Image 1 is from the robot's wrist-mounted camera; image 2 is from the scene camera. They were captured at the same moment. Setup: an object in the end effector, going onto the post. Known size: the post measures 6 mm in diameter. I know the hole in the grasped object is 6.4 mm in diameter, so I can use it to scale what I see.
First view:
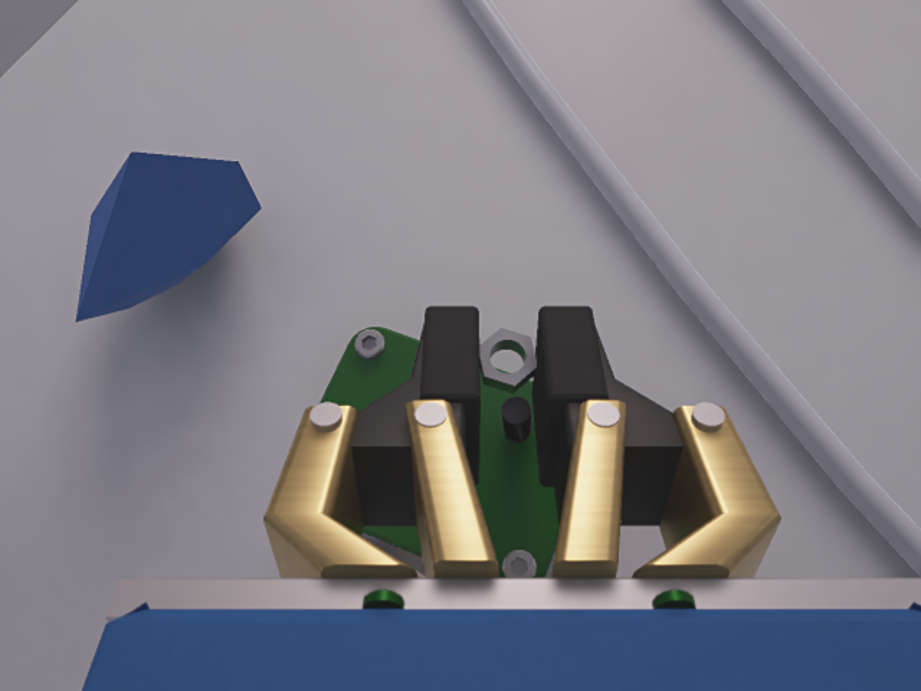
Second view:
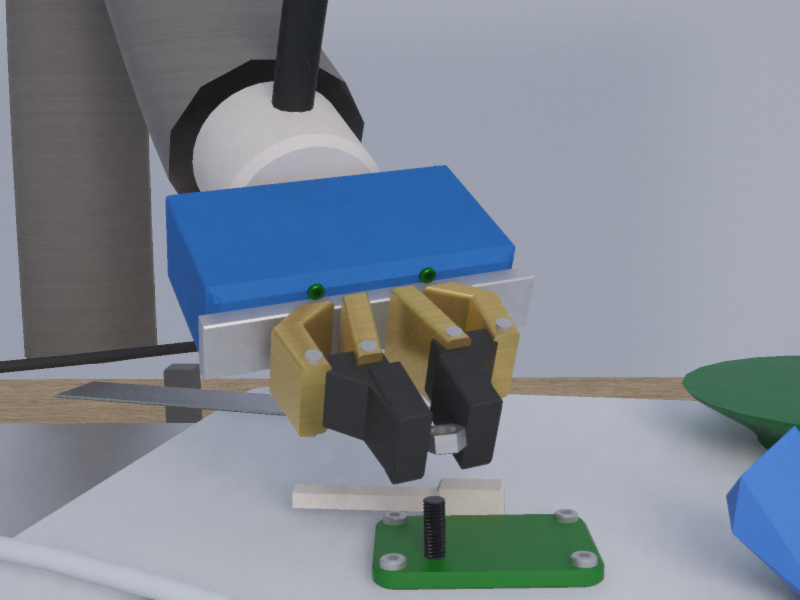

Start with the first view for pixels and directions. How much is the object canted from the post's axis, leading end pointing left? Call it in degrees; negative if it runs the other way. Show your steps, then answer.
Leading end at [506, 365]
10 mm back along its center line: [509, 346]
If it were straight, that would be at [504, 346]
The difference has a component of 4.5 px right
At about 5.89 px/mm, that's 4.5 / 5.89 = 0.8 mm
Its back end leans asin(0.8 / 10) = 5° that way, so its leading end points left
Answer: 5

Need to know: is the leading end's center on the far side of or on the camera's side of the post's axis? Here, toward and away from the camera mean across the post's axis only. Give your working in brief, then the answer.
The first view: leading end at [506, 365], post at [516, 409]
The second view: leading end at [445, 448], post at [434, 499]
Let g be the gap along the axis, d the offset away from the first view's camera, and s the offset to the right in the first view
s ≈ -1.3 mm
In the first view it looks 8.1 mm out along the axis: 0.28 g + 0.96 d + 0.01 s = 8.1
In the second view it looks 12.6 mm out along the axis: 0.95 g - 0.29 d - 0.14 s = 12.6
Solving: g = 14.4 mm, d = 4.3 mm
Answer: far side

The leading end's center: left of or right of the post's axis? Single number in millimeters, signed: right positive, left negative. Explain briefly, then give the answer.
Leading end at [506, 365], post at [516, 409]
Gap along the axis ≈ 14.4 mm
Pushed straight on, it lands at [508, 389]
Its miss has a component of 6.4 px left
Scale that way ≈ 5.04 px/mm
Offset = 6.4 / 5.04 = 1.3 mm
Answer: -1.3
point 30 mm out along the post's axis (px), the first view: [513, 358]
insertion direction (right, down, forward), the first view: [0.08, 0.34, 0.94]
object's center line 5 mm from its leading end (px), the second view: [443, 430]
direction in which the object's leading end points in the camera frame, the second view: [0.09, 0.98, 0.17]
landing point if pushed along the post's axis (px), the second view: [445, 503]

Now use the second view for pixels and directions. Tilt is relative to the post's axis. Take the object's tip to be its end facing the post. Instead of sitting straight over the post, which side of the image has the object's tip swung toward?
Right

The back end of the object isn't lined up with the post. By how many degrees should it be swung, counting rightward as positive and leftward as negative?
+4°
